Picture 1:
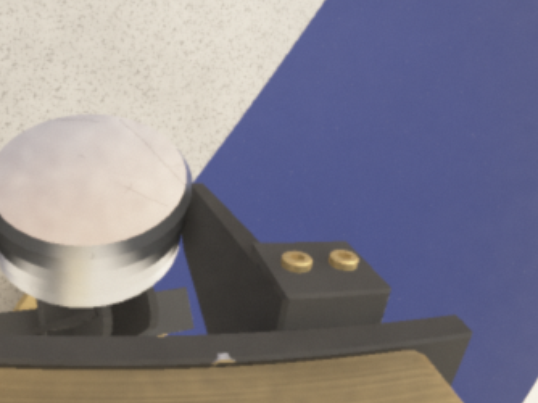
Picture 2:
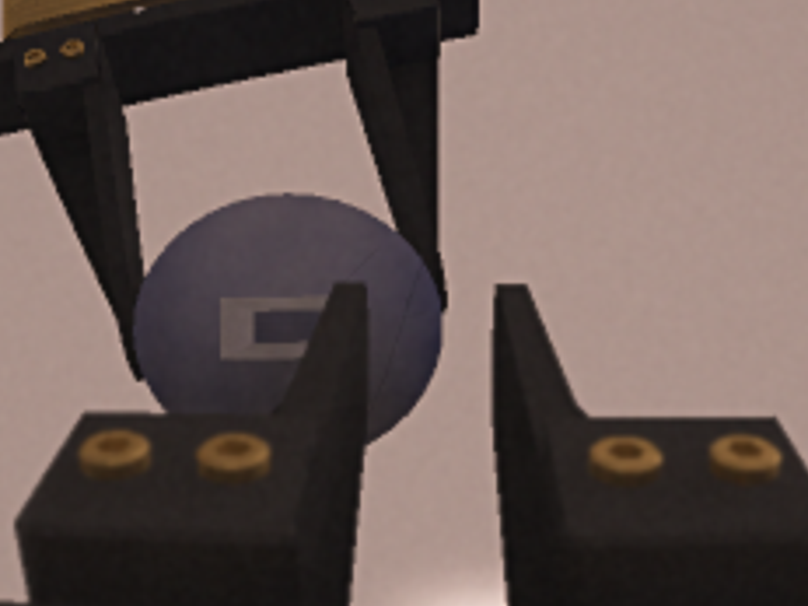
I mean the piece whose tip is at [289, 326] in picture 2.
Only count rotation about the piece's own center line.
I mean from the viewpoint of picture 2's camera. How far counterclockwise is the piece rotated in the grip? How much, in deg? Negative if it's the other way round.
-11
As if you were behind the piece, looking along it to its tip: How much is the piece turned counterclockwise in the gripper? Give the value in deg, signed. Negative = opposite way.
+11
